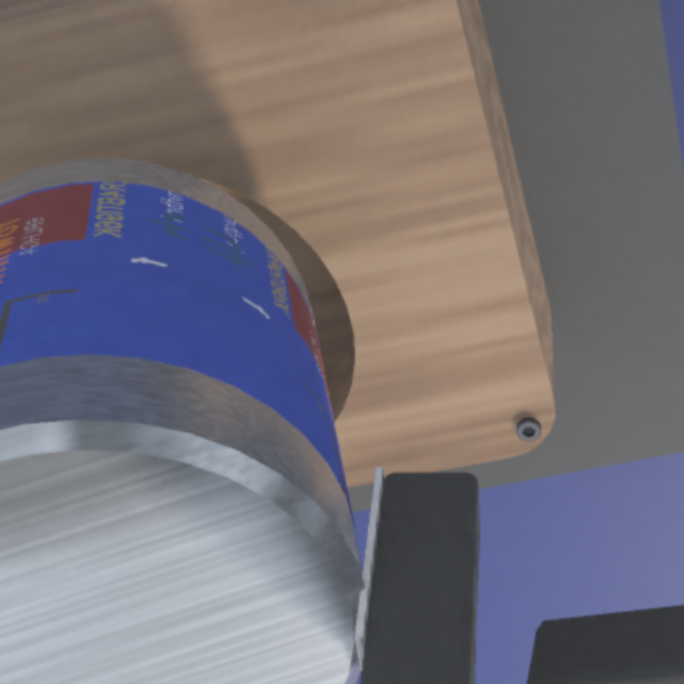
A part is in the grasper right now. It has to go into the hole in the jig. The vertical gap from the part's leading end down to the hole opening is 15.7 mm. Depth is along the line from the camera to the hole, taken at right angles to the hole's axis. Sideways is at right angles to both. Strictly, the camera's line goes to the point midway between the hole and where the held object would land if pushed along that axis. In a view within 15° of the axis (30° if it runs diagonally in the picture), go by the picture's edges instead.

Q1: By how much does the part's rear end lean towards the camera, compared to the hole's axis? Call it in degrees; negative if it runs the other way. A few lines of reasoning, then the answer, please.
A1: Leading end at (128, 333)
50 mm back along its center line: (114, 529)
If it were straight, that would be at (15, 539)
The difference has a component of 40.7 px closer to the camera
At about 6.24 px/mm, that's 40.7 / 6.24 = 6.5 mm
Its rear end leans asin(6.5 / 50) = 7° that way, so its leading end points farther from the camera
Answer: 7
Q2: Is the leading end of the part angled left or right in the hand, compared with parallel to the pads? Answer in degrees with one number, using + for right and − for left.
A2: -13
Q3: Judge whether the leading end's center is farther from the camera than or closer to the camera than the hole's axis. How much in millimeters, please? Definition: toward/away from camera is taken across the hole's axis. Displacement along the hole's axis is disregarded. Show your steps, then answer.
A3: Leading end at (128, 333), hole at (180, 340)
Gap along the axis ≈ 15.7 mm
Pushed straight in, it lands at (154, 286)
Its miss has a component of 35.8 px closer to the camera
Scale that way ≈ 5.13 px/mm
Offset = 35.8 / 5.13 = 7.0 mm
Answer: 7.0 mm closer
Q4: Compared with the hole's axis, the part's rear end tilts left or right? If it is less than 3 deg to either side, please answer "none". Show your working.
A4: Leading end at (128, 333)
50 mm back along its center line: (114, 529)
If it were straight, that would be at (15, 539)
The difference has a component of 83.8 px right
At about 8.93 px/mm, that's 83.8 / 8.93 = 9.4 mm
Its rear end leans asin(9.4 / 50) = 11° that way, so its leading end points left
Answer: right
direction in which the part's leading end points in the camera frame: [-0.23, -0.59, 0.77]
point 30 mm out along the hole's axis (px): (133, 440)
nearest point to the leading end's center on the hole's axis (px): (157, 389)
